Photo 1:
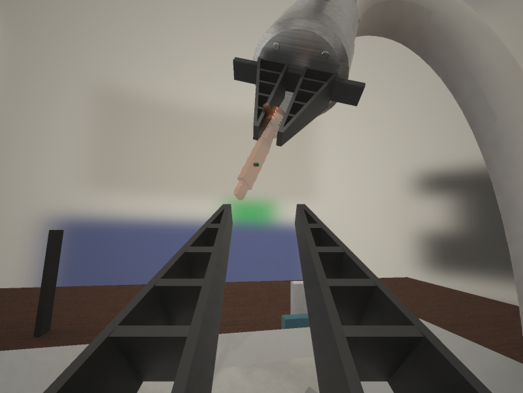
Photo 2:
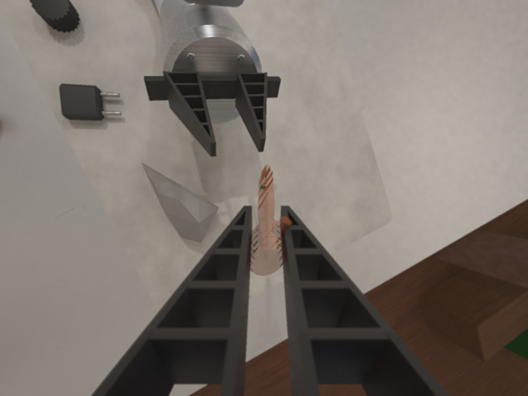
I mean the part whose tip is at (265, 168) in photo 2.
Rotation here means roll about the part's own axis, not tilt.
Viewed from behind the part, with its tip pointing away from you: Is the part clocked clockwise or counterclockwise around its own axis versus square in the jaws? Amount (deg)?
clockwise, 30°
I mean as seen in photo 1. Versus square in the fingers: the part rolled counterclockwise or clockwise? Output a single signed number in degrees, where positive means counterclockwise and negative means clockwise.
30
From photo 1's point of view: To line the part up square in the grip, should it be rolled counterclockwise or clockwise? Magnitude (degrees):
clockwise, 30°
